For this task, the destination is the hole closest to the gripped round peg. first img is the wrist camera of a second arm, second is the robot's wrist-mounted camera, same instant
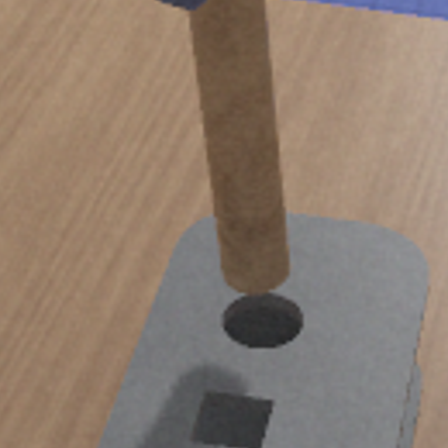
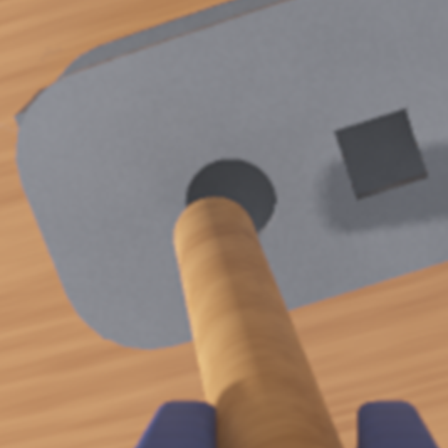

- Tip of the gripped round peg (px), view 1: (256,268)
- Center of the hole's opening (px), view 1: (262,320)
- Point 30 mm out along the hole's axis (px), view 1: (263,184)
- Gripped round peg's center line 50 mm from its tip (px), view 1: (232,50)
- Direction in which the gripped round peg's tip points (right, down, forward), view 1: [0.06, 0.76, 0.65]
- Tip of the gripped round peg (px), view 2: (214,236)
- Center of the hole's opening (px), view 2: (230,202)
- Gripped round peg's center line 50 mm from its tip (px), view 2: (253,365)
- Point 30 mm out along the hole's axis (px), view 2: (221,263)
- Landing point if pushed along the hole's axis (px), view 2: (217,218)
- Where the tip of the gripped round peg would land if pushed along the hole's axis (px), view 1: (256,307)
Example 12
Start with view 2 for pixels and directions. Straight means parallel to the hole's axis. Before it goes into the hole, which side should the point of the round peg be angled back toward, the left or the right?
It should be angled back toward the right.
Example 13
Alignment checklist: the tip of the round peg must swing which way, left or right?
right
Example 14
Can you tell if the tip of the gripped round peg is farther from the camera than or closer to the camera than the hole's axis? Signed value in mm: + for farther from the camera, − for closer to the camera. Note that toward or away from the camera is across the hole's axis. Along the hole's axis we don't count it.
+3.0
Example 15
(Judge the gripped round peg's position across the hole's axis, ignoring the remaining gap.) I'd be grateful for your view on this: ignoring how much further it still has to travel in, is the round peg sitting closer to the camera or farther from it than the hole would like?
farther
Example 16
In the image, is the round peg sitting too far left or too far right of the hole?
Left
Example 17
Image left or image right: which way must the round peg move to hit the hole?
Image right
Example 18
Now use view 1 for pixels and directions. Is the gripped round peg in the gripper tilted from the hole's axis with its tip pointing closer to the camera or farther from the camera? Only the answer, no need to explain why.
Farther
